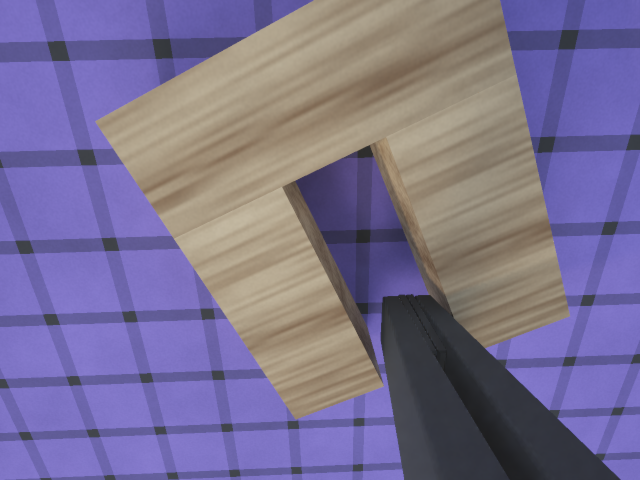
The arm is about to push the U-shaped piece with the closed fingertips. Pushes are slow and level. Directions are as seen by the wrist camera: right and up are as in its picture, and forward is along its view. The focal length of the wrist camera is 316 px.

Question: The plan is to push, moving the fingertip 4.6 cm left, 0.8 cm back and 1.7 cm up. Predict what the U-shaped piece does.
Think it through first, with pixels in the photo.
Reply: The push goes from (403, 315) to (251, 261).
In the photo, it goes mostly left.
The center of mass is at (350, 203).
The push's line passes below the center of mass.
Pushing left, below the center of mass, turns it clockwise.
Answer: It slides, and turns clockwise by about 30° (seen from above).

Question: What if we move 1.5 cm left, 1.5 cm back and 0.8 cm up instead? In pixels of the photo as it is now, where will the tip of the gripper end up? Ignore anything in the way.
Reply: (360, 298)

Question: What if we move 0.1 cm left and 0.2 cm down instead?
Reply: (401, 322)

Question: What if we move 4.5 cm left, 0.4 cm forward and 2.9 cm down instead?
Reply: (262, 404)

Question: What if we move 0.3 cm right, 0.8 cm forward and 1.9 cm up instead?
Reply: (407, 252)
